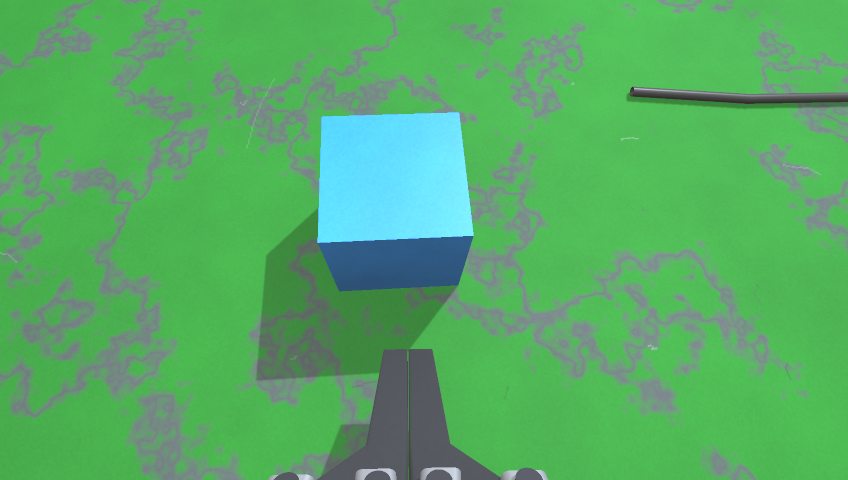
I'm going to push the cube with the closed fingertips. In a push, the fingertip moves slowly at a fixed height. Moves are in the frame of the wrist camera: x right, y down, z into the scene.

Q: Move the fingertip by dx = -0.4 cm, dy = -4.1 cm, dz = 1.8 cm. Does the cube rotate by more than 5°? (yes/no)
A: no

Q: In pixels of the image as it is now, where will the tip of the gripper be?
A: (396, 228)
